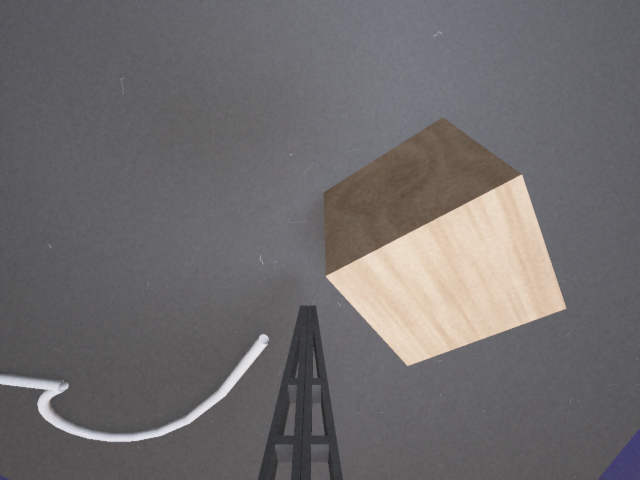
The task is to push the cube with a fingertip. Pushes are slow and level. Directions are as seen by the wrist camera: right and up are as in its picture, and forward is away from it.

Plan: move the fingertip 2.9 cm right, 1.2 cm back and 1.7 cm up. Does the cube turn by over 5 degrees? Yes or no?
No

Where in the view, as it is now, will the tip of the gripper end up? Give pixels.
[391, 274]

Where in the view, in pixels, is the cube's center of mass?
[425, 240]
